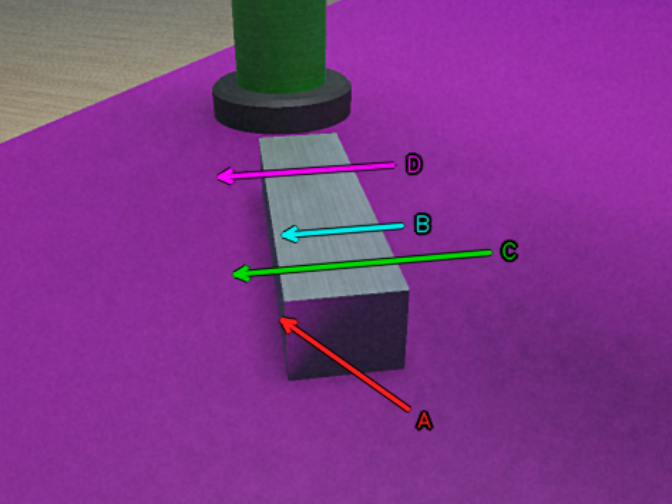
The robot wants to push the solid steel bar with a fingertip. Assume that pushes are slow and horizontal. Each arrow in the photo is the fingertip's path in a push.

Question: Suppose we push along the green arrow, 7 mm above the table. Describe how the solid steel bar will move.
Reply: It slides, and turns clockwise by about 45° (seen from above).

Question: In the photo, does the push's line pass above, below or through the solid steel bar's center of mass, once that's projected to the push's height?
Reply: Below it

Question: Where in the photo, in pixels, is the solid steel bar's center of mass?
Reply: (317, 230)
